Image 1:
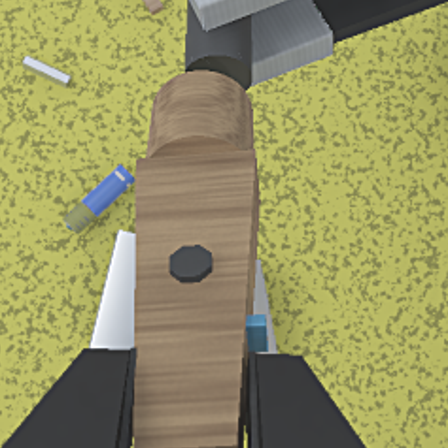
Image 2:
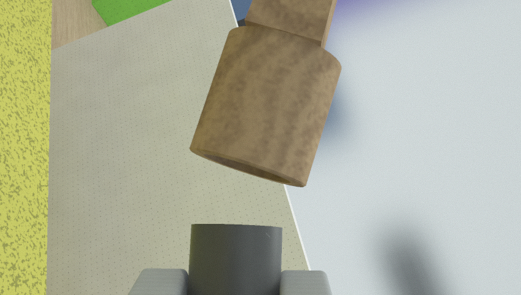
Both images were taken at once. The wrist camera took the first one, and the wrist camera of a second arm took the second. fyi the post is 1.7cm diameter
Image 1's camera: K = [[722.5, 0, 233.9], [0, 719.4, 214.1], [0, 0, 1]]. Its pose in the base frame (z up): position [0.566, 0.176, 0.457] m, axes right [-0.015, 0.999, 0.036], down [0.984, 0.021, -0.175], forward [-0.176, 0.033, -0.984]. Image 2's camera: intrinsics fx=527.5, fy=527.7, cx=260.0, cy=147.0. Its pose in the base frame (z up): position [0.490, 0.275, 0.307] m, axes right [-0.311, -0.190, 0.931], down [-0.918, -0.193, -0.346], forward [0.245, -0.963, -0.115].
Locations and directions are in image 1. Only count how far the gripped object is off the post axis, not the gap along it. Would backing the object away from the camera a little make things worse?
No
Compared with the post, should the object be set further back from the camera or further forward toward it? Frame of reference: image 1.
Further back
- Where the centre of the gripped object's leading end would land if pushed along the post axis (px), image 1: (203, 76)
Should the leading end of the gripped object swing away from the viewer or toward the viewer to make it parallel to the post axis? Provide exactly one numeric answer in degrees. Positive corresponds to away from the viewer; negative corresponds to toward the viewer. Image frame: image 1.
-16
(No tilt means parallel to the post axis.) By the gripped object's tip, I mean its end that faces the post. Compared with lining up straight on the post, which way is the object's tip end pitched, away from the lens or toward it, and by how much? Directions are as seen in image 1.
Away from the lens, 16°
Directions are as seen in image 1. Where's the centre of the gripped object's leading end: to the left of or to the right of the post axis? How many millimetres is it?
Left, 4 mm
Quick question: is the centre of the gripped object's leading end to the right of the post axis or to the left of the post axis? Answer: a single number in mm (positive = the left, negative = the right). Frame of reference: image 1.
4
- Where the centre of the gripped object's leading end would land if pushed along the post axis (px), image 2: (244, 227)
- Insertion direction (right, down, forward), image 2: [-0.04, 0.98, -0.19]
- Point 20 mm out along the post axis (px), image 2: (241, 122)
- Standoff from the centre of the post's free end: 11 mm
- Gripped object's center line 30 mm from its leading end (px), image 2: (291, 29)
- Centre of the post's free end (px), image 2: (237, 226)
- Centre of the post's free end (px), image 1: (218, 79)
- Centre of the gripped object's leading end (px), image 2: (247, 169)
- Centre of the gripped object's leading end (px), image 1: (202, 113)
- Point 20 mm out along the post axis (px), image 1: (217, 144)
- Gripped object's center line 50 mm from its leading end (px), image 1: (196, 267)
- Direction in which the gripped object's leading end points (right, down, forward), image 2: [-0.30, 0.94, -0.13]
